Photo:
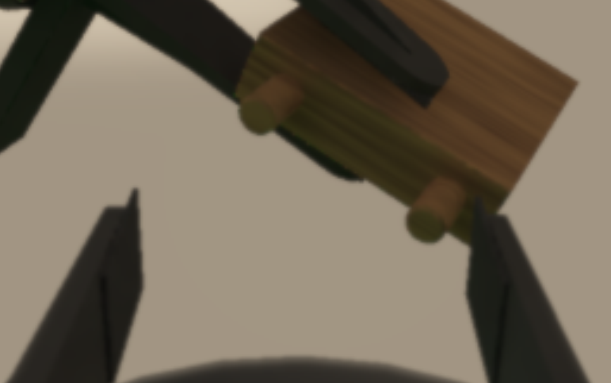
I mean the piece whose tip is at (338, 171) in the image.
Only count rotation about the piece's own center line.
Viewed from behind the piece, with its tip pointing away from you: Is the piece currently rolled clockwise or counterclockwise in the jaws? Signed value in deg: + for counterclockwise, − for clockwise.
-11

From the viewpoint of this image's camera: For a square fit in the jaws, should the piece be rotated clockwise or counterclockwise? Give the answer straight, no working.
clockwise

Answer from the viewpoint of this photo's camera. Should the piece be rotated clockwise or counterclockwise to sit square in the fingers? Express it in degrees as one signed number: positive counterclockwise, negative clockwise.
-11

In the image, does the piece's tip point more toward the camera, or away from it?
toward
